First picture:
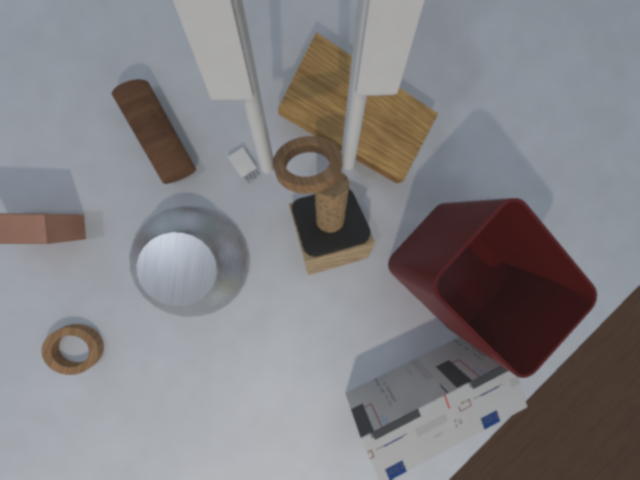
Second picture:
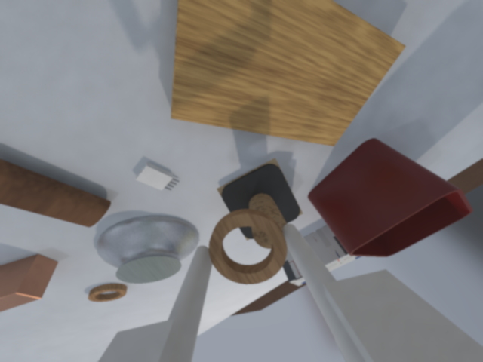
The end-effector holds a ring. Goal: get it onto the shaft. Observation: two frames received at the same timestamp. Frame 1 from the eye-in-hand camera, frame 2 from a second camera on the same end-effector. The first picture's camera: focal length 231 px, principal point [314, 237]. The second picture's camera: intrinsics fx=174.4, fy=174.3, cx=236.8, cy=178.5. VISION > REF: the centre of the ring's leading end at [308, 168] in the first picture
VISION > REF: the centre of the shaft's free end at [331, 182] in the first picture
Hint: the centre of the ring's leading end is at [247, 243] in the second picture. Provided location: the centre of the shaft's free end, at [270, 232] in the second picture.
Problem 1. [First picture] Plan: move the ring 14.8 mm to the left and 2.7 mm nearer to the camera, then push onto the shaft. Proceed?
Not yet. That move goes the wrong way. Move the ring 14.8 mm to the right and 2.7 mm nearer to the camera. Then slide it straight on.
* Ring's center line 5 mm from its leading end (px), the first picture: [307, 161]
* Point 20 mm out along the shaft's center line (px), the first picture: [333, 159]
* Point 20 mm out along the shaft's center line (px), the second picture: [277, 252]
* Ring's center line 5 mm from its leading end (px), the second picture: [247, 248]
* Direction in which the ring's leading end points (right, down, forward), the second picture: [0.05, -0.20, 0.98]
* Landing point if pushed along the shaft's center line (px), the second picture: [246, 233]
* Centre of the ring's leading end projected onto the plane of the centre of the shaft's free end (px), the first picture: [309, 180]
